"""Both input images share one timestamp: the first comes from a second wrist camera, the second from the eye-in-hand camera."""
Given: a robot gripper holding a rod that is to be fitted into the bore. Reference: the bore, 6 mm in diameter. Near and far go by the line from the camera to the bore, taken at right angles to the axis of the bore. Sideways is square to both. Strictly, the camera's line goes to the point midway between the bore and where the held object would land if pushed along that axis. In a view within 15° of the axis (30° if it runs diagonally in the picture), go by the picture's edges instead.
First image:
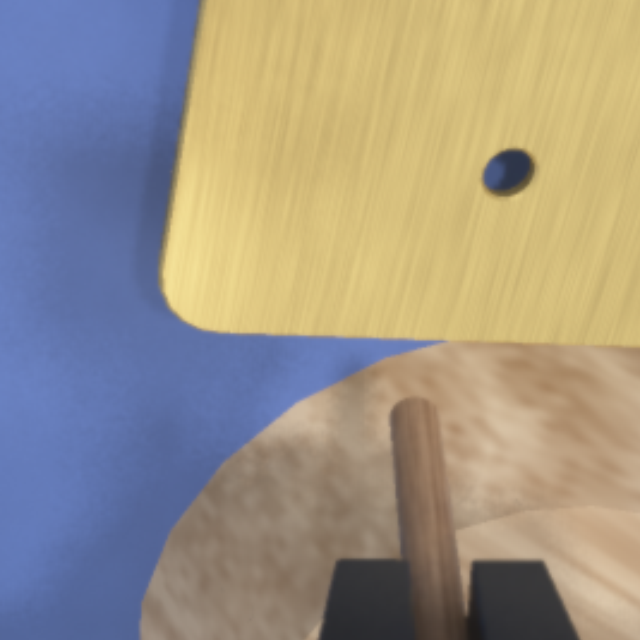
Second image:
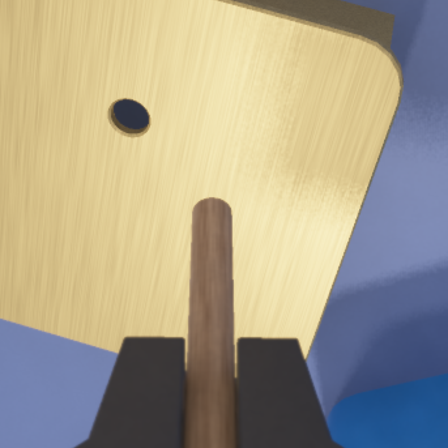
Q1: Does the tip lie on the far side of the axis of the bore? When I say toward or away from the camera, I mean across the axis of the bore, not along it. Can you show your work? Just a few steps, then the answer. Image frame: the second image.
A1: The second image: tip at (212, 213), bore at (129, 118)
The first image: tip at (414, 417), bore at (510, 175)
Let g be the gap along the axis, d the offset away from the second image's camera, and s the offset to the right in the second image
s ≈ 15.0 mm
In the second image it looks 4.7 mm out along the axis: 0.57 g + 0.82 d - 0.08 s = 4.7
In the first image it looks 13.4 mm out along the axis: 0.57 g - 0.45 d - 0.68 s = 13.4
Solving: g = 30.4 mm, d = -13.9 mm
Answer: no
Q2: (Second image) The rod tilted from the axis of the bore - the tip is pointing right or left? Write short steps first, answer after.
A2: Tip at (212, 213)
30 mm back along its center line: (210, 418)
If it were straight, that would be at (140, 407)
The difference has a component of 67.5 px right
At about 11.08 px/mm, that's 67.5 / 11.08 = 6.1 mm
Its tail end leans asin(6.1 / 30) = 12° that way, so its tip points left
Answer: left
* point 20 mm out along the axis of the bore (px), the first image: (577, 270)
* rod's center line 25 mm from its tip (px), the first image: (435, 613)
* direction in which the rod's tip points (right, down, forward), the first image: [-0.01, -0.47, 0.88]
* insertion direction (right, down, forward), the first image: [-0.22, -0.48, 0.85]
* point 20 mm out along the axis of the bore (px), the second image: (85, 193)
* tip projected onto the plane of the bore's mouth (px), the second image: (257, 89)
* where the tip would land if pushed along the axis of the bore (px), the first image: (339, 249)
